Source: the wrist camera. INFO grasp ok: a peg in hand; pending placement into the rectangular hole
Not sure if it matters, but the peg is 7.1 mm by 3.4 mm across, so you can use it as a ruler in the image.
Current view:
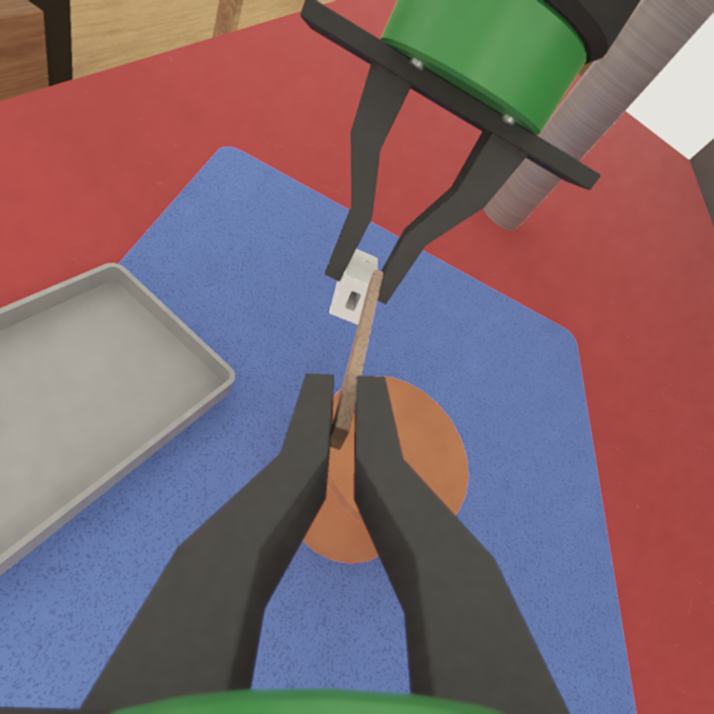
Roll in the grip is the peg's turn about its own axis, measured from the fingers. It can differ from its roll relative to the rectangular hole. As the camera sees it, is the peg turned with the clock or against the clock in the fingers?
with
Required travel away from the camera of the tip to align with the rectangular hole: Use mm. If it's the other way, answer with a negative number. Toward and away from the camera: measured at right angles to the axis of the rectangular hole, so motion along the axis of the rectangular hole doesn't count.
13.3
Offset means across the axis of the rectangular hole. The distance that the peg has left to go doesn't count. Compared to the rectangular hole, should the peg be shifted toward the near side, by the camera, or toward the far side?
Toward the far side, 13.3 mm.
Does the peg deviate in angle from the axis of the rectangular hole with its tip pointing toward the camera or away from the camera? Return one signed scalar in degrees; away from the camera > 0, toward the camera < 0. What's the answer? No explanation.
-9
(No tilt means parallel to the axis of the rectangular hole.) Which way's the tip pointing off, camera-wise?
Toward the camera.
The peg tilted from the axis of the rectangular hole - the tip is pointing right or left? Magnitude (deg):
right, 5 deg
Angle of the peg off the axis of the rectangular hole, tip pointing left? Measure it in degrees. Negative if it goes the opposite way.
-5
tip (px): (375, 278)
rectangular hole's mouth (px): (352, 301)
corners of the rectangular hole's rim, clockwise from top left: (351, 290), (361, 294), (354, 311), (344, 307)
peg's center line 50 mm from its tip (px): (355, 362)
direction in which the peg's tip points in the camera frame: [0.14, -0.60, 0.79]
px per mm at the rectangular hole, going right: 2.5
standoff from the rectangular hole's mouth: 9.7 mm
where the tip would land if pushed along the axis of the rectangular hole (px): (375, 270)
